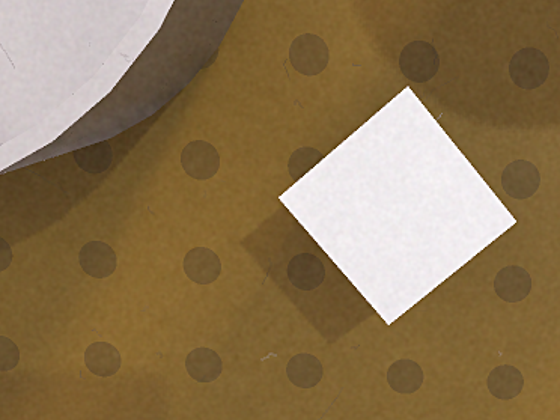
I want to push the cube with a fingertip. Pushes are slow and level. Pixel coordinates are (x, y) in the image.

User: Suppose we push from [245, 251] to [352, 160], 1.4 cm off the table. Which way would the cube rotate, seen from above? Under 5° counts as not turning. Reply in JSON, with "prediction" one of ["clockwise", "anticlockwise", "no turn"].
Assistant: {"prediction": "clockwise"}
